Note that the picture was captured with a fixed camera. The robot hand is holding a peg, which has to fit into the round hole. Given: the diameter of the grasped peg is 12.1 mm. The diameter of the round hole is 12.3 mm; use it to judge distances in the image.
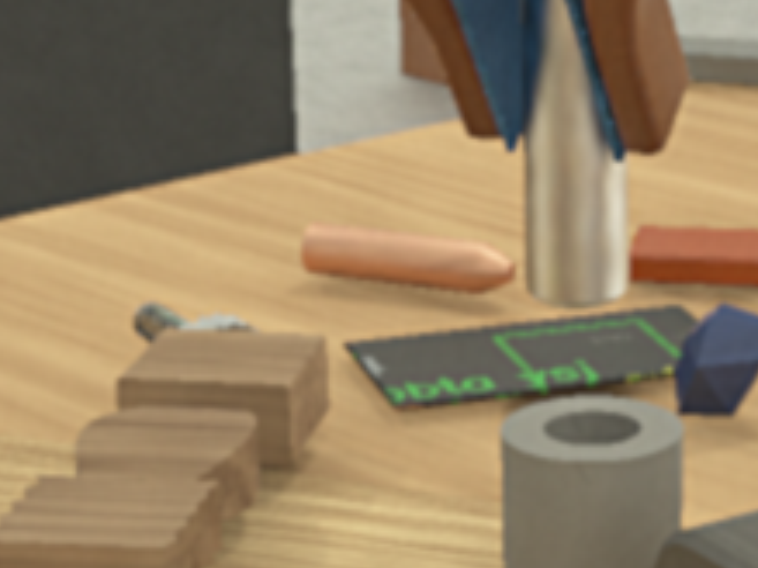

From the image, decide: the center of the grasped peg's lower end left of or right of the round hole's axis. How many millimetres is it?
Left, 1.8 mm
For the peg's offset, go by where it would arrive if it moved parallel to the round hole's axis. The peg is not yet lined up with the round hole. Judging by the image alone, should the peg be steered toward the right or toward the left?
Toward the right
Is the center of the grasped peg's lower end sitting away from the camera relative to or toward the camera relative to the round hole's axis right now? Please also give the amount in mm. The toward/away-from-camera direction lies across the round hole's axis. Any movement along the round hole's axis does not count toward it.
Toward, 11.7 mm
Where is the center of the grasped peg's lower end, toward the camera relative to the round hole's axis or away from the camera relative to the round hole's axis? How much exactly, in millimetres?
Toward, 11.7 mm
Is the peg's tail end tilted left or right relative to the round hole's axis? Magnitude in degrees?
0°
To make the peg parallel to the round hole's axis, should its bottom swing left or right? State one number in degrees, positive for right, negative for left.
0
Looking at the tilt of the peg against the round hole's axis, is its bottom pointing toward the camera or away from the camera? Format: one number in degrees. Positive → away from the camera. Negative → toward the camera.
0
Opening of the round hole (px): [592, 428]
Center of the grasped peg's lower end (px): [577, 297]
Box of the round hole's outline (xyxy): [543, 410, 641, 445]
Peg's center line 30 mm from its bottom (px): [575, 47]
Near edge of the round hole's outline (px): [592, 445]
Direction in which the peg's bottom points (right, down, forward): [-0.03, 0.95, 0.31]
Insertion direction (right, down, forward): [-0.03, 0.95, 0.31]
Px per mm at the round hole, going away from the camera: 2.9
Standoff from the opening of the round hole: 21.0 mm
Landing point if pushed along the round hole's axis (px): [578, 462]
